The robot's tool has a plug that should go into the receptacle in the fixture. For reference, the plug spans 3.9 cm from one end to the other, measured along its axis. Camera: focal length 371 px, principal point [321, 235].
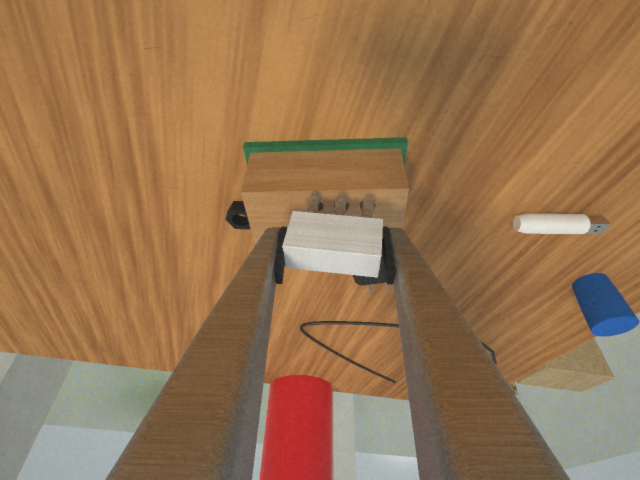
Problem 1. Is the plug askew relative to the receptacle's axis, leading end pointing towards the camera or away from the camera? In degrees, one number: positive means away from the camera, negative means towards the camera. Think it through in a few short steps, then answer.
Leading end at [341, 197]
30 mm back along its center line: [333, 246]
If it were straight, that would be at [343, 248]
The difference has a component of 1.9 px towards the camera
At about 1.62 px/mm, that's 1.9 / 1.62 = 1.2 mm
Its tail end leans asin(1.2 / 30) = 2° that way, so its leading end points away from the camera
So: 2

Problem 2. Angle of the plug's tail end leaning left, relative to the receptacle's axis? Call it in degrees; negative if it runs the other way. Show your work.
Leading end at [341, 197]
30 mm back along its center line: [333, 246]
If it were straight, that would be at [343, 248]
The difference has a component of 9.4 px left
At about 2.51 px/mm, that's 9.4 / 2.51 = 3.7 mm
Its tail end leans asin(3.7 / 30) = 7° that way, so its leading end points right
So: 7

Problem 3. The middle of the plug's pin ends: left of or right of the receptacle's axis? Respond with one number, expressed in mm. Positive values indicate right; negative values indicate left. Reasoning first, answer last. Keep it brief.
Leading end at [341, 197], receptacle at [341, 206]
Gap along the axis ≈ 2.0 mm
Pushed straight in, it lands at [341, 194]
Its miss has a component of 0.7 px right
Scale that way ≈ 2.15 px/mm
Offset = 0.7 / 2.15 = 0.3 mm
So: 0.3

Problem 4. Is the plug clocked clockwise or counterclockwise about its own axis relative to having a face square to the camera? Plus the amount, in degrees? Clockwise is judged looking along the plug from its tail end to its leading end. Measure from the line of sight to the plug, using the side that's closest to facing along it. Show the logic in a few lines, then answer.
Across its leading end, its midline runs from [311, 195] to [373, 200]
Square to the camera, that would run from [311, 192] to [372, 202]
So it's rolled about 6° counterclockwise
So: 6 degrees counterclockwise

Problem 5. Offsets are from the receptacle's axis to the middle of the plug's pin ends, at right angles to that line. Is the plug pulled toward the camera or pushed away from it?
pulled

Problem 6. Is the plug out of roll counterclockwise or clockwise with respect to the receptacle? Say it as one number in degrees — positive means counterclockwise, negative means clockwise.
-2
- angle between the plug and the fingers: 8 degrees
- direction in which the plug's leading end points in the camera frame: [0.15, -0.71, 0.69]
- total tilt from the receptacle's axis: 8 degrees
